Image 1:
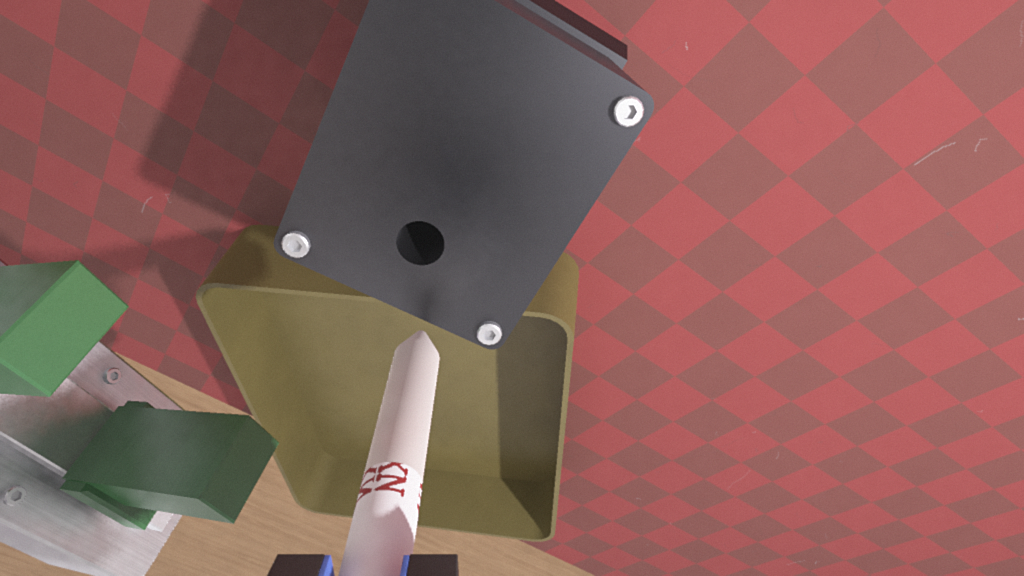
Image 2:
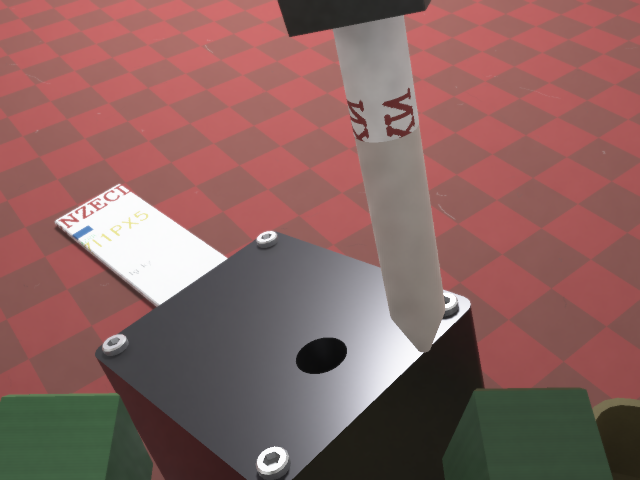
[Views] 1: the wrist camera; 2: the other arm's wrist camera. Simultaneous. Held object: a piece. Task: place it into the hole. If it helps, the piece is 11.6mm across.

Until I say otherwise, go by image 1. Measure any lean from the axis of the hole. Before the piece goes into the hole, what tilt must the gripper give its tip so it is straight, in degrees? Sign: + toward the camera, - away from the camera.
-2°

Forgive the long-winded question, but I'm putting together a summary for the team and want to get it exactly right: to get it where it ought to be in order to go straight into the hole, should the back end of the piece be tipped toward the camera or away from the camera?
Toward

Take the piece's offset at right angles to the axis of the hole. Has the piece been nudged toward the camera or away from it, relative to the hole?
Away from it

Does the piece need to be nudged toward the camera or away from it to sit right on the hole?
Toward it

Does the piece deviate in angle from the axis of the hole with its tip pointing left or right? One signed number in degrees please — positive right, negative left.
-1

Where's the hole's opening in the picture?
(420, 243)

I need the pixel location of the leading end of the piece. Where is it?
(421, 334)

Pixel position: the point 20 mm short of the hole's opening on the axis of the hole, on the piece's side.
(409, 278)

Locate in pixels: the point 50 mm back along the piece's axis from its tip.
(393, 476)

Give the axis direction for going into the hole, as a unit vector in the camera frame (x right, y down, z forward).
[-0.01, -0.47, 0.88]

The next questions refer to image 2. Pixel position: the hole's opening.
(321, 355)

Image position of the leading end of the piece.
(424, 348)

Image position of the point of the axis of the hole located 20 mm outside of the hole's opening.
(299, 287)

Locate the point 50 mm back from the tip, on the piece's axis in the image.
(387, 137)

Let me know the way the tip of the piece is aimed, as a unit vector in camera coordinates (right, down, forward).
[0.21, 0.84, 0.50]

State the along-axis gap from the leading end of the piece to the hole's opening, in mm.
3.8 mm

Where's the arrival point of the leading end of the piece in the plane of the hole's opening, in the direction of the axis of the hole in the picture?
(426, 360)

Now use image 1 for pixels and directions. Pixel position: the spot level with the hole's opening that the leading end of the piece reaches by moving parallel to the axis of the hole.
(422, 327)

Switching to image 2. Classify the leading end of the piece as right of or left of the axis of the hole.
Right

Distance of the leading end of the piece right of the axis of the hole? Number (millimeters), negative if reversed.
+22.8
